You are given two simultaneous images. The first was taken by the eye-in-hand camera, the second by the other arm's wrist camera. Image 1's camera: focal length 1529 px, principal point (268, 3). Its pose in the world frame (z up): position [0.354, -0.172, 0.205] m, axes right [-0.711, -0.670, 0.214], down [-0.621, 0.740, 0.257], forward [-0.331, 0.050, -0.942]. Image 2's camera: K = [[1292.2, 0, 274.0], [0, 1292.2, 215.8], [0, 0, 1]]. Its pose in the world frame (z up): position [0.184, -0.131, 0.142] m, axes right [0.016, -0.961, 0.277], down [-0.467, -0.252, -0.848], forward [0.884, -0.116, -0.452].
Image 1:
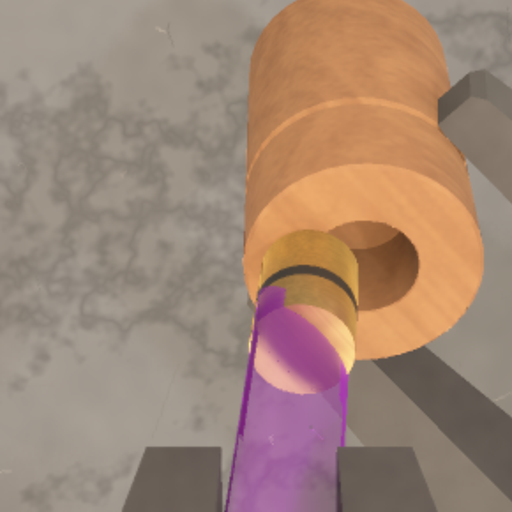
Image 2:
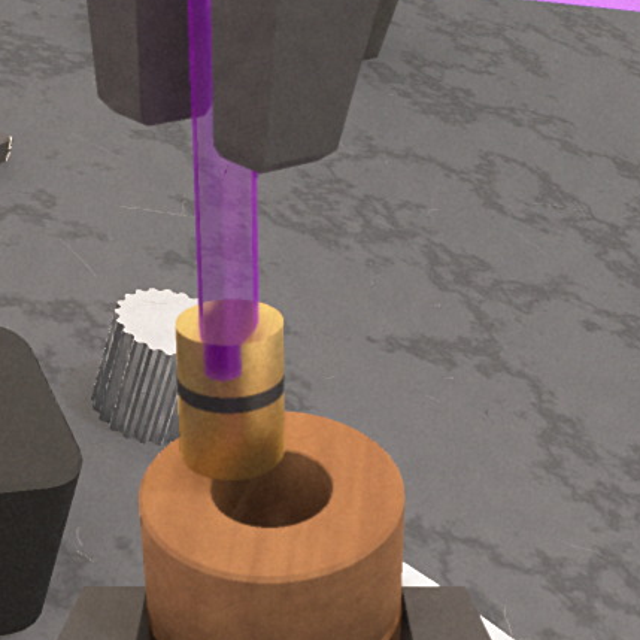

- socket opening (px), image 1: (363, 267)
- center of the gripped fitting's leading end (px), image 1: (310, 270)
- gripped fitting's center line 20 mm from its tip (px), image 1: (297, 389)
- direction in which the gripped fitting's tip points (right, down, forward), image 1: [0.08, -0.38, 0.92]
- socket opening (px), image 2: (271, 486)
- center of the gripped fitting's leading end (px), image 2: (232, 453)
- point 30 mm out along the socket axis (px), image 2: (264, 195)
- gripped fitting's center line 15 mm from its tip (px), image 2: (229, 310)
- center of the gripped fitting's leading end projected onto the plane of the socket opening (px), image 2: (232, 459)
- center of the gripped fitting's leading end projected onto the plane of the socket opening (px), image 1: (310, 266)
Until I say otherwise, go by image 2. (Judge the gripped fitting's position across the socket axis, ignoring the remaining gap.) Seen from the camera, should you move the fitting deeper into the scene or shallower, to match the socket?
Shallower
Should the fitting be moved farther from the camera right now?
No
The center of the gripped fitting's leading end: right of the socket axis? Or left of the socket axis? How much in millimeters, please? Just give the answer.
3.5 mm left
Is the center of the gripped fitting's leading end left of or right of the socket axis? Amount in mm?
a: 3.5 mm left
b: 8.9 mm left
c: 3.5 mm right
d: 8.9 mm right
a
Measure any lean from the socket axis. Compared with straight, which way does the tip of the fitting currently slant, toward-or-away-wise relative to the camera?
Toward the camera
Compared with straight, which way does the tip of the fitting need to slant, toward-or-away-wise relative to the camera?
Away from the camera
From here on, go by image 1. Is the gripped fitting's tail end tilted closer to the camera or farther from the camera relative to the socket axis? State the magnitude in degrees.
5 deg closer
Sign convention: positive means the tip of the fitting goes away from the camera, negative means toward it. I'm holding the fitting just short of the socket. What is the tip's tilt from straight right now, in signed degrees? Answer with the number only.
5
